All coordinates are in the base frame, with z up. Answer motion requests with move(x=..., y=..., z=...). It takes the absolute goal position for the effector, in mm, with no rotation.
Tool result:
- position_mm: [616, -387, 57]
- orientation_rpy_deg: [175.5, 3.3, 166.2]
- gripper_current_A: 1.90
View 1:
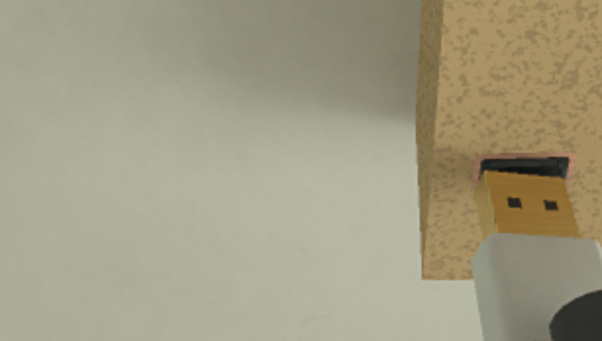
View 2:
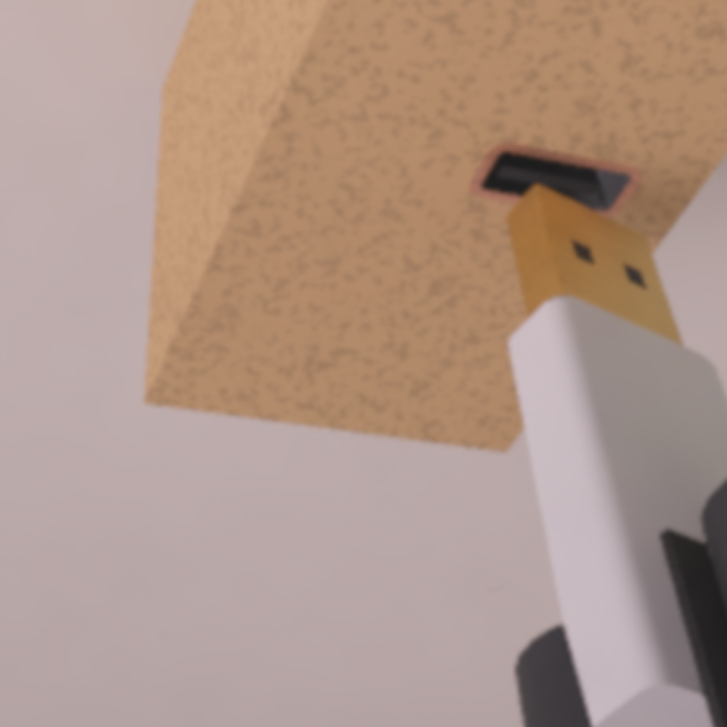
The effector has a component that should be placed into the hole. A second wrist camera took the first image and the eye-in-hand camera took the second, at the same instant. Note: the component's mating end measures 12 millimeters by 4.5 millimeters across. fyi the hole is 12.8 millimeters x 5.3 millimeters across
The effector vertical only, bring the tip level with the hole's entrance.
move(x=616, y=-387, z=53)
